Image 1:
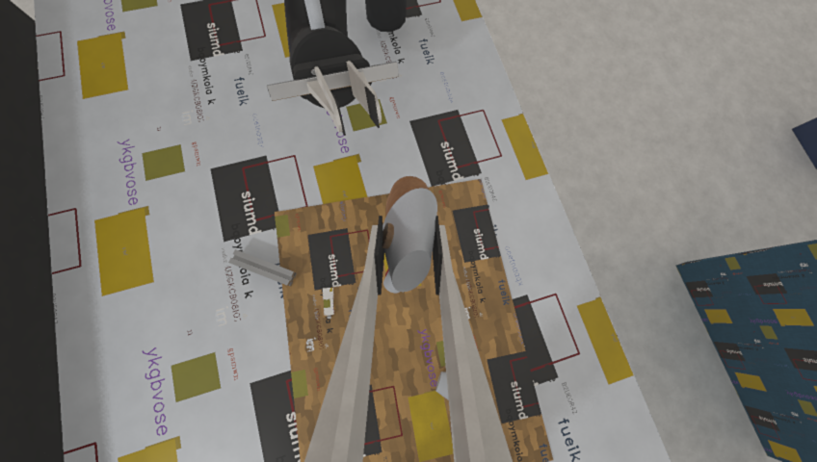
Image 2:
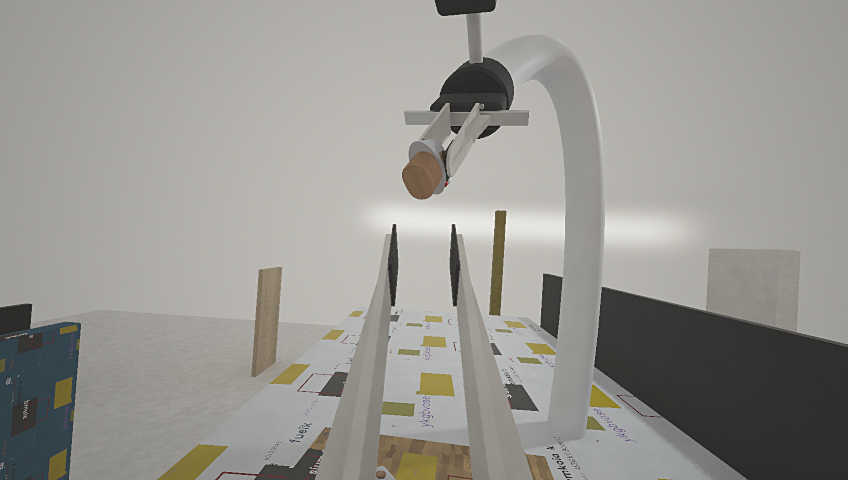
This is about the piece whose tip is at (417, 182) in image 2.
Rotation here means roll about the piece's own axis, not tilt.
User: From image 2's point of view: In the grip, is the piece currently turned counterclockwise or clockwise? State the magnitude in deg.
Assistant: 20.9° counterclockwise
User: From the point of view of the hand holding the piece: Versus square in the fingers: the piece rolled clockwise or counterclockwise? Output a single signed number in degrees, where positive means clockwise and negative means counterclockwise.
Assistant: 20.9
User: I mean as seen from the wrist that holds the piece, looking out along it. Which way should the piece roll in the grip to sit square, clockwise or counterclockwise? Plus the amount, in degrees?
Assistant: 20.9° counterclockwise
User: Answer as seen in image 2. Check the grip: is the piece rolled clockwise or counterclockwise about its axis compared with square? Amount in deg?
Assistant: 20.9° counterclockwise
